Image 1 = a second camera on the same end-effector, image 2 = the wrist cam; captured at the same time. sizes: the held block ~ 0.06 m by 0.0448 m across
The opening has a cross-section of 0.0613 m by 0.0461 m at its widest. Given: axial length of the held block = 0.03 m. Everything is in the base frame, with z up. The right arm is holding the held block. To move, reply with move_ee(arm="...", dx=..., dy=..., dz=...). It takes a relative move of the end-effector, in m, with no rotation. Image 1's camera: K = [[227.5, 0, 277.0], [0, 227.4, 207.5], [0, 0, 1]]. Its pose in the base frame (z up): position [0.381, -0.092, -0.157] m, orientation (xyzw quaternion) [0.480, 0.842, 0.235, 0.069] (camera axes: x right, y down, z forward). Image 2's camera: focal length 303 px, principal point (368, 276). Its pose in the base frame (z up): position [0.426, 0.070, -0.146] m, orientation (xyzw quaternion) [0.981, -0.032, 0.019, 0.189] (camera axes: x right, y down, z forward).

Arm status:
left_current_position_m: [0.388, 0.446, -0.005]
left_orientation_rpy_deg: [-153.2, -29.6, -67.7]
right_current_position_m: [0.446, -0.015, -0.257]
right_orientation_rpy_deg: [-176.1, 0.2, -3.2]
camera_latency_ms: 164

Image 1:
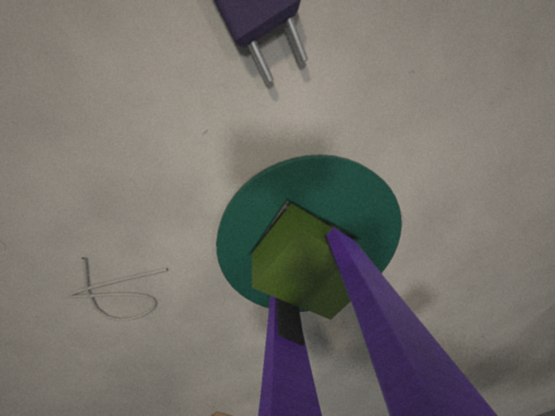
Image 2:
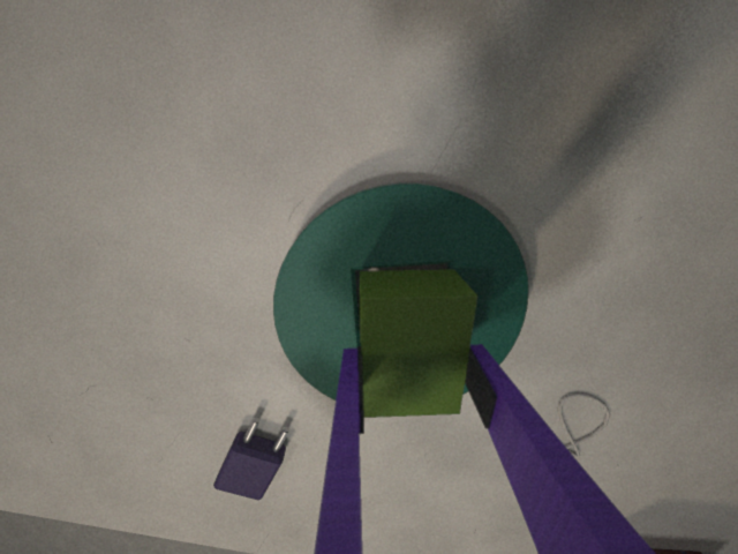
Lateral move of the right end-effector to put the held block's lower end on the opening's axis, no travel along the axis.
move_ee(arm="right", dx=0.000, dy=0.000, dz=0.000)

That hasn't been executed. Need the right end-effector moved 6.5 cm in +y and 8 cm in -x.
move_ee(arm="right", dx=-0.080, dy=0.065, dz=0.000)
